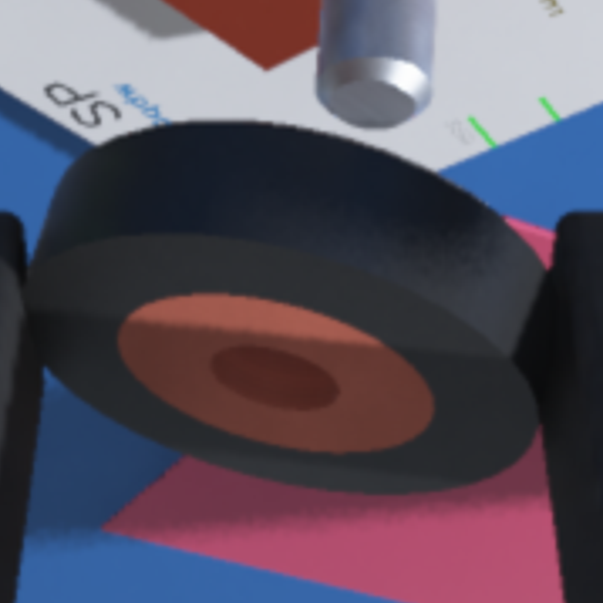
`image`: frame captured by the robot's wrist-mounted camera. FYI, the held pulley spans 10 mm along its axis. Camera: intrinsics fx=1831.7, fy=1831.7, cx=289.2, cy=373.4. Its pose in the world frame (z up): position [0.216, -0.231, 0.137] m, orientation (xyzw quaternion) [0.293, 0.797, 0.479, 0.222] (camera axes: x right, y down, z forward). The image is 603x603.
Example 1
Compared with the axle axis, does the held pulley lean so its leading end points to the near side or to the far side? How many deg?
0 degrees

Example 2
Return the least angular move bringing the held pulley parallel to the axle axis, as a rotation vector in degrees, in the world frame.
[-6, -7, 0]

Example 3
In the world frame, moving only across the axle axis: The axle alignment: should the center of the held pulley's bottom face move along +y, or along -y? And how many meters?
+y, 0.001 m

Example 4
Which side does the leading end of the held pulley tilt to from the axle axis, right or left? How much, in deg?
Right, 9 degrees

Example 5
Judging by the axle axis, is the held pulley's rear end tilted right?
No

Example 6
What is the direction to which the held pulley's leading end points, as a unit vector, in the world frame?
[-0.12, 0.10, -0.99]

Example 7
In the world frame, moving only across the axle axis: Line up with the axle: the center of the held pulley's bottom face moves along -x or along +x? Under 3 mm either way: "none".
-x

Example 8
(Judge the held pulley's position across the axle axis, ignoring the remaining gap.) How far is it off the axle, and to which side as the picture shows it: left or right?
5 mm to the left

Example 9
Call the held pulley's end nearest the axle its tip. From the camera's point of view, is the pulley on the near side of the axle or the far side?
The far side.

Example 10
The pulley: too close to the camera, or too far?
Too far
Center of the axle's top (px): x=372, y=105
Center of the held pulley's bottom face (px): x=304, y=266
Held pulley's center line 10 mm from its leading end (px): x=274, y=377
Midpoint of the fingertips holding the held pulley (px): x=289, y=303
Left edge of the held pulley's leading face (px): x=56, y=214
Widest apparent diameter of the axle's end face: 86 px
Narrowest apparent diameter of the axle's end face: 50 px
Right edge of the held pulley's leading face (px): x=557, y=319
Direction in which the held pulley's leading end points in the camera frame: [0.23, -0.87, 0.43]
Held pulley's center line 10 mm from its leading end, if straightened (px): x=295, y=380
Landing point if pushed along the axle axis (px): x=316, y=118
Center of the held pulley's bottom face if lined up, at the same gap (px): x=363, y=255
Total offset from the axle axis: 0.005 m
